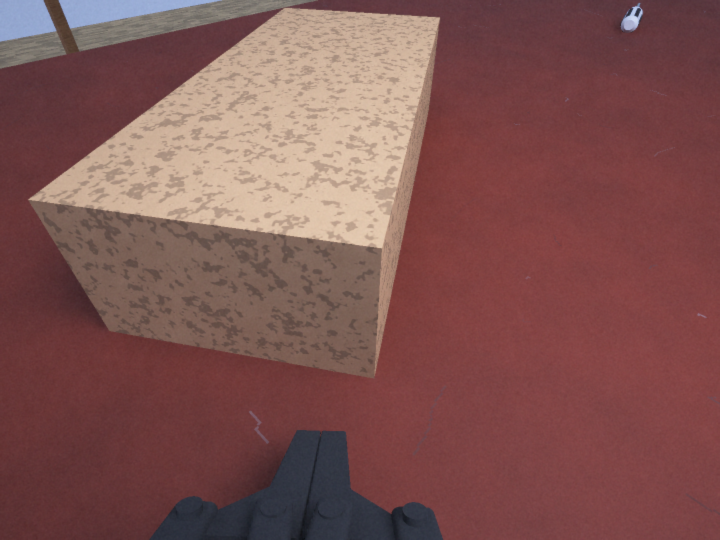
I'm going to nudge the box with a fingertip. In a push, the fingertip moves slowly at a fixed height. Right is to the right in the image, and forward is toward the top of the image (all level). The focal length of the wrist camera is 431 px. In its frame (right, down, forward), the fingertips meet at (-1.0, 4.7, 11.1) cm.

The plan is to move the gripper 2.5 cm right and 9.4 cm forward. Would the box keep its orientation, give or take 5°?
No

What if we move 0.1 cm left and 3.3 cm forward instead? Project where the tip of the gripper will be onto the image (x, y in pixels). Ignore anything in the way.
(323, 346)
